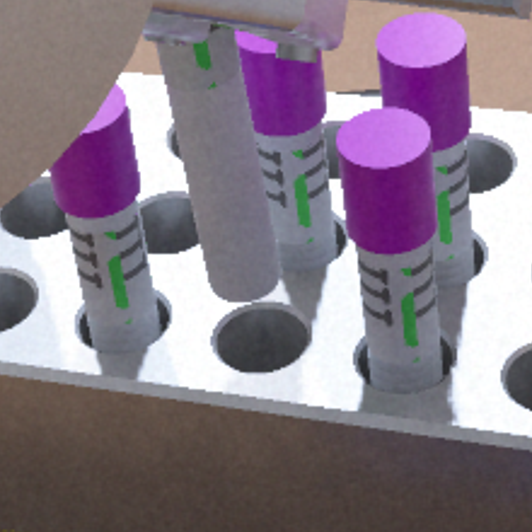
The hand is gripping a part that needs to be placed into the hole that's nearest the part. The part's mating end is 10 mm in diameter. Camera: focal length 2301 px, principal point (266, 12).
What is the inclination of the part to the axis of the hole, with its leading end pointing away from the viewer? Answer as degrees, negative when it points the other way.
-5.6
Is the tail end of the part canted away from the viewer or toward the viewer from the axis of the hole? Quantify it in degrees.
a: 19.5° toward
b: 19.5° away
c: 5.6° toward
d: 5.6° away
d
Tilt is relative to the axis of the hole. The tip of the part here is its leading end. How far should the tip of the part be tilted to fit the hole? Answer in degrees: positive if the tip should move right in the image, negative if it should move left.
-2.6°
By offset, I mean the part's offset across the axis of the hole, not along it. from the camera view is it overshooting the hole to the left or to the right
to the left
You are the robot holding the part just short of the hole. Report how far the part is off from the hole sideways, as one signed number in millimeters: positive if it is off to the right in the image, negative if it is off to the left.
-0.9 mm
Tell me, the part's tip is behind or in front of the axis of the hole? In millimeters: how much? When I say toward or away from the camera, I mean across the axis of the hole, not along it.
2.9 mm in front
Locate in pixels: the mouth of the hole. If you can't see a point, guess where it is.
(261, 336)
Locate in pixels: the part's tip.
(246, 282)
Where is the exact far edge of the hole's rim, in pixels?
(256, 305)
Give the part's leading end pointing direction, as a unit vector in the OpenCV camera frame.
[0.16, 0.85, 0.51]
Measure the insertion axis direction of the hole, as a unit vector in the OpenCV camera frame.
[0.11, 0.80, 0.59]
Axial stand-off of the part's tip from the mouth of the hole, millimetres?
13.2 mm
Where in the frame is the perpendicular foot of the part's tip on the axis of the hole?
(251, 266)
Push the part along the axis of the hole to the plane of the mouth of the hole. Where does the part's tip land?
(256, 352)
